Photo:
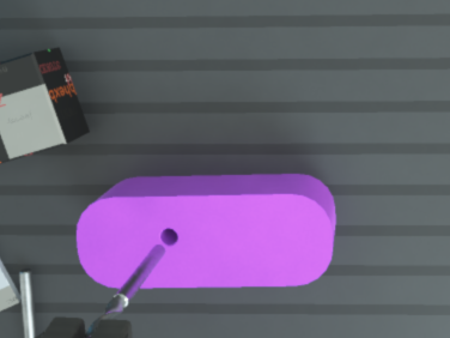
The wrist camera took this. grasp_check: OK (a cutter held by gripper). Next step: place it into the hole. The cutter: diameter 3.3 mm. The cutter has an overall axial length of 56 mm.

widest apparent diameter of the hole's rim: 17 px
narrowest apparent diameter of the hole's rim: 16 px

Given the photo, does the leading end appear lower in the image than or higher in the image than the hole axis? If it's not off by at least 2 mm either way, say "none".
none
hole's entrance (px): (168,237)
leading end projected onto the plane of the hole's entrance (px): (168,238)
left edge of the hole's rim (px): (160,237)

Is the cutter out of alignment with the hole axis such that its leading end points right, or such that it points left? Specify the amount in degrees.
0°

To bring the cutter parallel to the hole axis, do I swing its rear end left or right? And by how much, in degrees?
0°
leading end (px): (159,250)
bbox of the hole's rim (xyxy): [160, 228, 177, 245]
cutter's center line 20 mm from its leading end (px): (129,289)

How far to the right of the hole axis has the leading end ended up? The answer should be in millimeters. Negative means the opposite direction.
0.0
